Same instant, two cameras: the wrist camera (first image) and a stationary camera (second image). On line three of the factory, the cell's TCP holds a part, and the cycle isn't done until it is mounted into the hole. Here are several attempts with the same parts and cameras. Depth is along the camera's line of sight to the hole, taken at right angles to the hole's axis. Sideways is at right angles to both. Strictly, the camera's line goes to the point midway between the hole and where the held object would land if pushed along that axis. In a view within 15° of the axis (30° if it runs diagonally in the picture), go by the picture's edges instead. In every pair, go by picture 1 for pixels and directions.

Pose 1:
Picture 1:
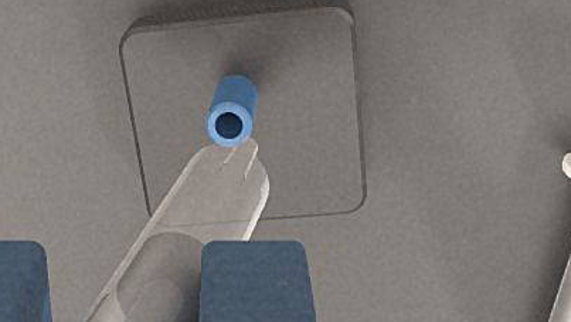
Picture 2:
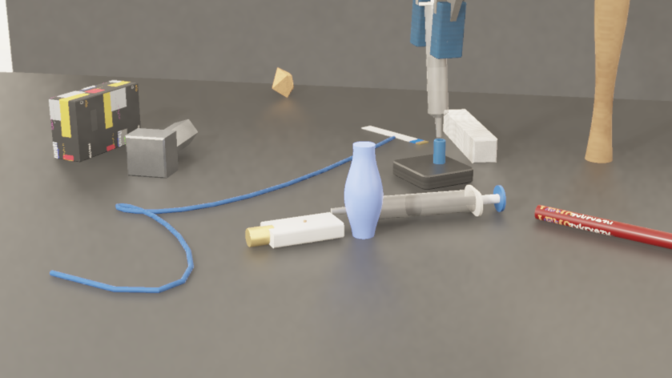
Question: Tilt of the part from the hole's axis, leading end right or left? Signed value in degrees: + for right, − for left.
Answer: 7
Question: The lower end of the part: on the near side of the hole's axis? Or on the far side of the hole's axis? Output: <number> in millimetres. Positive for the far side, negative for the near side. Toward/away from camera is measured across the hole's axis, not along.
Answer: 1.5
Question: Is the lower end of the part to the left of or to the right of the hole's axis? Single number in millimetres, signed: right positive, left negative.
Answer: 3.5

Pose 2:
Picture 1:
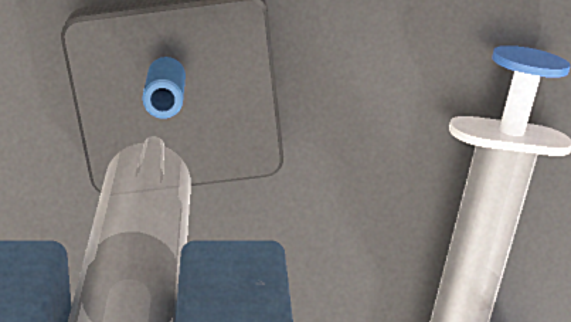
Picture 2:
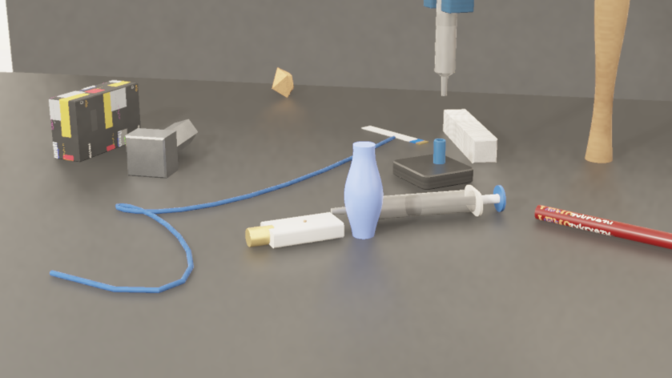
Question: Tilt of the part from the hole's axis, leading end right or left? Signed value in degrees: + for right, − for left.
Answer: 0
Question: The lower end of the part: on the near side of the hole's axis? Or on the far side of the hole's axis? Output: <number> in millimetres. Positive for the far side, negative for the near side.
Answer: -1.7

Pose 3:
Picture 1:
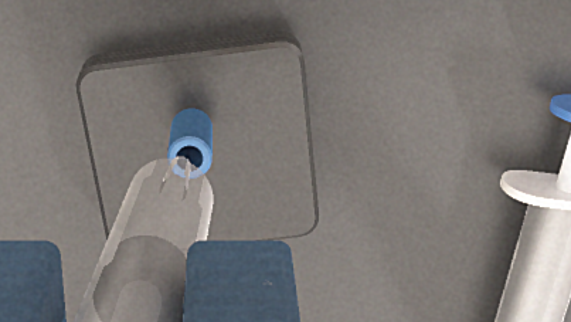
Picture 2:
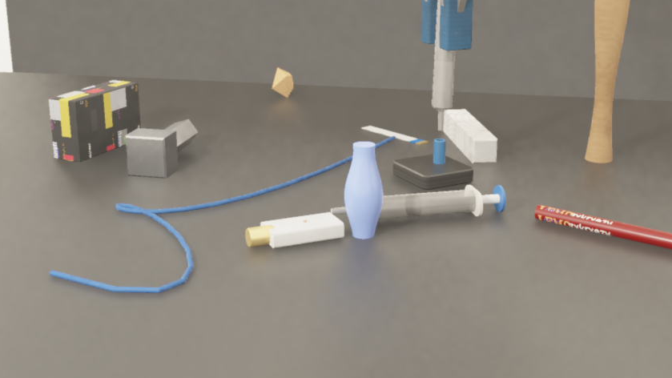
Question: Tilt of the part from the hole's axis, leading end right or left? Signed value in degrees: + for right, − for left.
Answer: 4
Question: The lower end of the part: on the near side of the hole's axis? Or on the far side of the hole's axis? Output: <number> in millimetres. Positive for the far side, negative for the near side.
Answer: -0.8
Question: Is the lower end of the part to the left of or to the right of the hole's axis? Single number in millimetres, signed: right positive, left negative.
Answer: -1.3

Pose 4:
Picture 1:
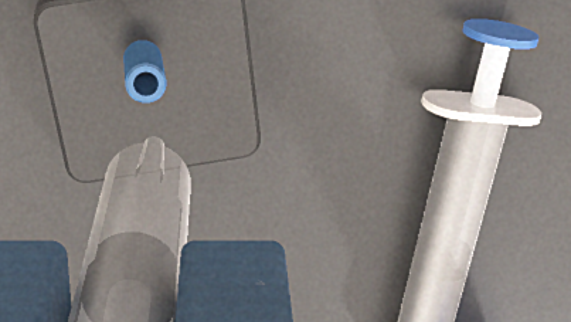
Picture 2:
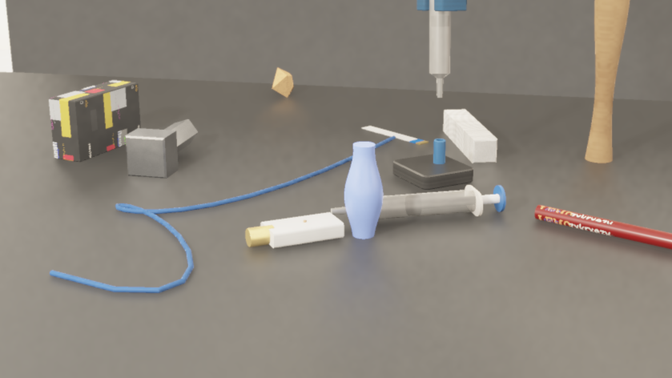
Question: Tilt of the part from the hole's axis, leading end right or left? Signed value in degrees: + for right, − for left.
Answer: 6
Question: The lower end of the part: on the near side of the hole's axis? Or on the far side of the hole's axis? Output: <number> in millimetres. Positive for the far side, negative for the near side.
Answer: 1.0

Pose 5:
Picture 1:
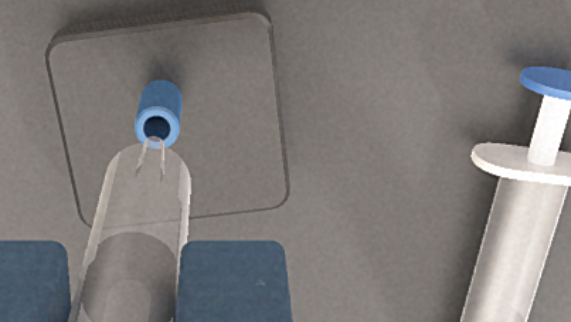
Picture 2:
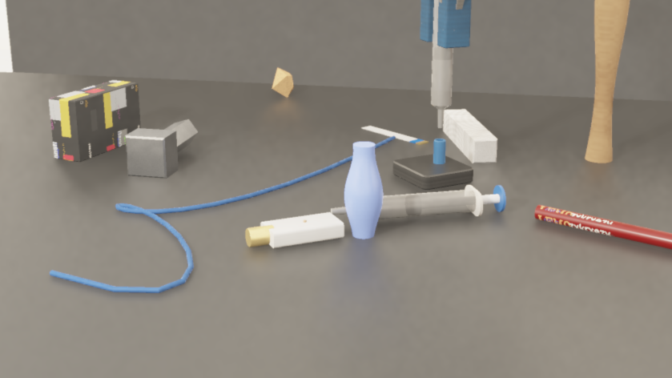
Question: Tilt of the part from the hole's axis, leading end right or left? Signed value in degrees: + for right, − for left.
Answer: 0
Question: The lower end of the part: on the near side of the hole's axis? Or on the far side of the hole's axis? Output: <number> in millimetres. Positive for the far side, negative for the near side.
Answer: 0.0
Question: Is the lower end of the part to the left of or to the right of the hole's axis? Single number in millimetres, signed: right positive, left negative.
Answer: 0.0

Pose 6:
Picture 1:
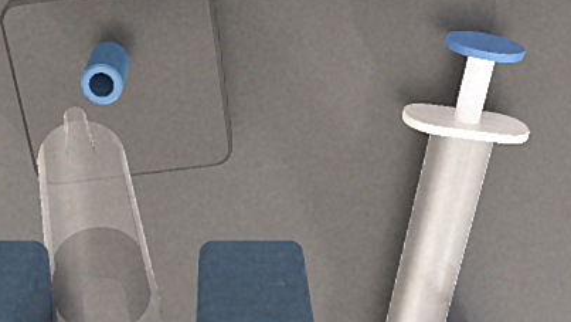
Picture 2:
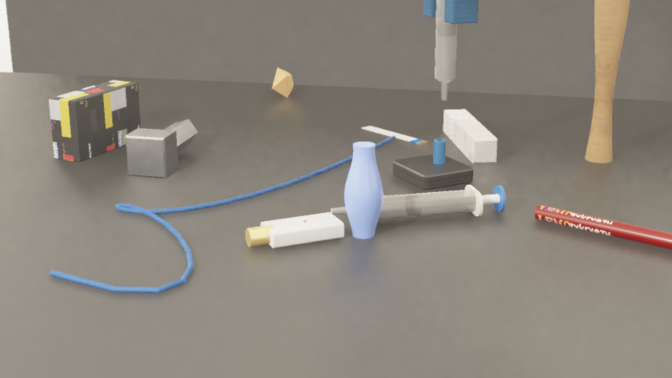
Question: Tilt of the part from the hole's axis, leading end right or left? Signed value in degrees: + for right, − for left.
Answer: -12
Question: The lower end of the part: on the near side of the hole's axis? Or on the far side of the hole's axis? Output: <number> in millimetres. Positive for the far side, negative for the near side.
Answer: -2.1
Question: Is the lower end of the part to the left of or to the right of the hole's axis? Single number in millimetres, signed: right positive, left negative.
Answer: -2.3
